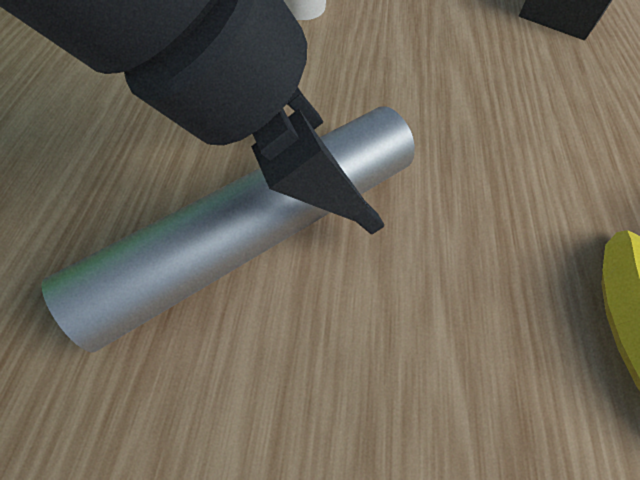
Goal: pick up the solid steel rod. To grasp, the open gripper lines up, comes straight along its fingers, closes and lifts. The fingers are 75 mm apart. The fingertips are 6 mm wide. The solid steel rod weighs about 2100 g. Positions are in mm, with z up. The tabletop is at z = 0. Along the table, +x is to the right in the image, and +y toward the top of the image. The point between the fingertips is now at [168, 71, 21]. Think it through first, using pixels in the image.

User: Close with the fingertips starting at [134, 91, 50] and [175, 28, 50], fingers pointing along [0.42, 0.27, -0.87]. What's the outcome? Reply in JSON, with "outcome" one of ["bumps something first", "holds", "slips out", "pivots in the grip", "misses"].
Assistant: Open fingertips: [282, 106] and [362, 197]
Their height above the table: 50 mm
Way in: clear.
Between the pads: nothing. They close 8 mm short of it.
Answer: {"outcome": "misses"}
